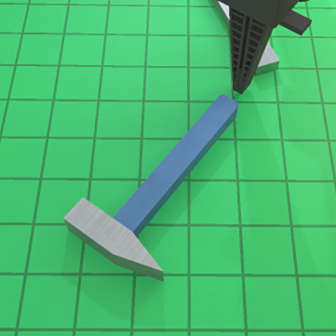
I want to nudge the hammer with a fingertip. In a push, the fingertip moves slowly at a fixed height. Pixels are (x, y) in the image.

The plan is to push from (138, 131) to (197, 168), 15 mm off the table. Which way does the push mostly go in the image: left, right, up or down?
right

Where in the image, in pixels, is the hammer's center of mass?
(117, 229)

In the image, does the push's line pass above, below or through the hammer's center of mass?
Above it

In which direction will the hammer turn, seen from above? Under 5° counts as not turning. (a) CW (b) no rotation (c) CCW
a
